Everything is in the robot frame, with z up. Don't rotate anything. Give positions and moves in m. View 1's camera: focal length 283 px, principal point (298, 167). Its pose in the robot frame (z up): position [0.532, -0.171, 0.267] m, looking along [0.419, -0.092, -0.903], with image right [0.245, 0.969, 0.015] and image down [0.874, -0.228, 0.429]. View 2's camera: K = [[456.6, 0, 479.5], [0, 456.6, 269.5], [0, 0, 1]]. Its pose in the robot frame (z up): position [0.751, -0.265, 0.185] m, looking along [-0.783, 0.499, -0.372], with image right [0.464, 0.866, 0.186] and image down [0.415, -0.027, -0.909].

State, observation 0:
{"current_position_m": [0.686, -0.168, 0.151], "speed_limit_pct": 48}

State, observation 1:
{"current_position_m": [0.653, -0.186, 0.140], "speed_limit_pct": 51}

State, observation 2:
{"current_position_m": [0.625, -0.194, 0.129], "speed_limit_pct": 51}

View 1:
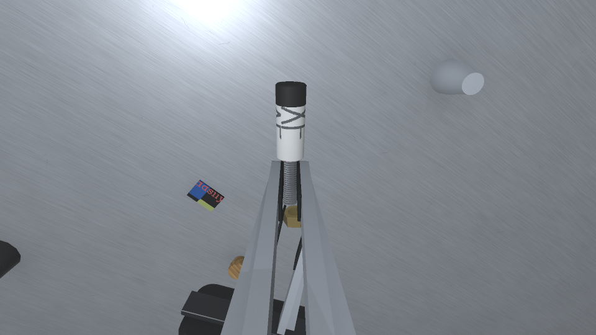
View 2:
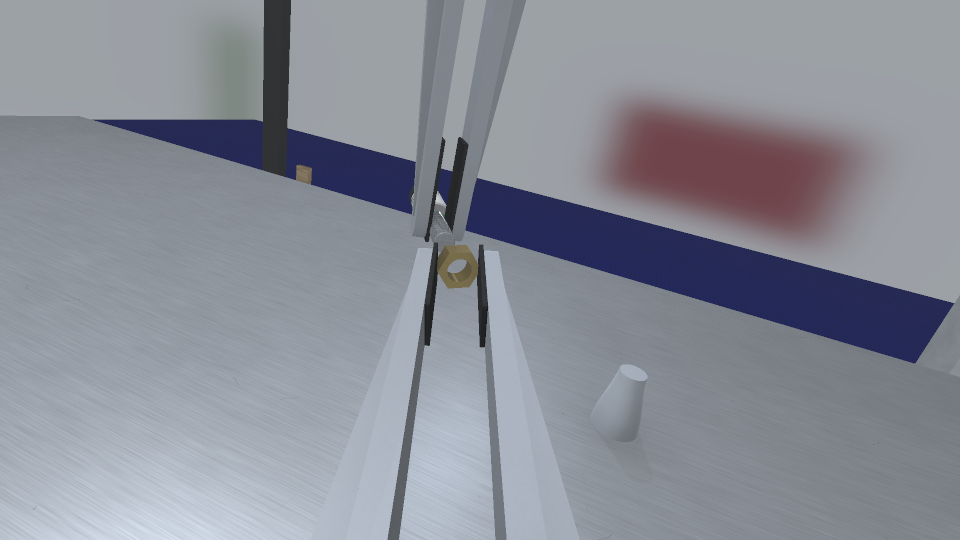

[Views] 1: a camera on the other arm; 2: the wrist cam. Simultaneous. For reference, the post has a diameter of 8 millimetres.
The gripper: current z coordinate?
0.129

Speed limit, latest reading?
51%

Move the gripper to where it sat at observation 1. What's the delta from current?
[0.028, 0.008, 0.011]

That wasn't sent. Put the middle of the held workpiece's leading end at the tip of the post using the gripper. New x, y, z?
[0.616, -0.195, 0.133]
